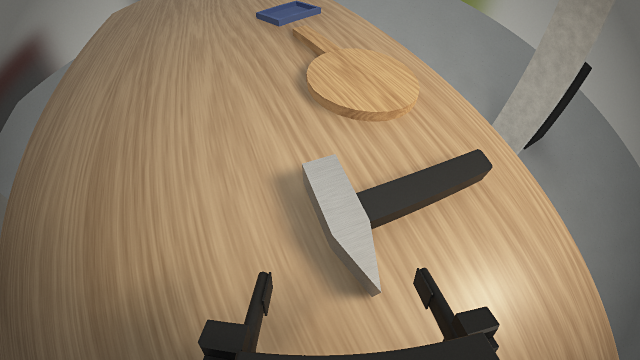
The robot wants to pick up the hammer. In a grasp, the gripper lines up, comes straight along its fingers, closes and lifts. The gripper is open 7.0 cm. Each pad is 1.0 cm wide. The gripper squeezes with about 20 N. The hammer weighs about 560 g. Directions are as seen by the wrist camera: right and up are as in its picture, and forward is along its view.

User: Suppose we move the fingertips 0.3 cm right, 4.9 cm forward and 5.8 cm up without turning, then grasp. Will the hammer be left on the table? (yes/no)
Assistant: yes
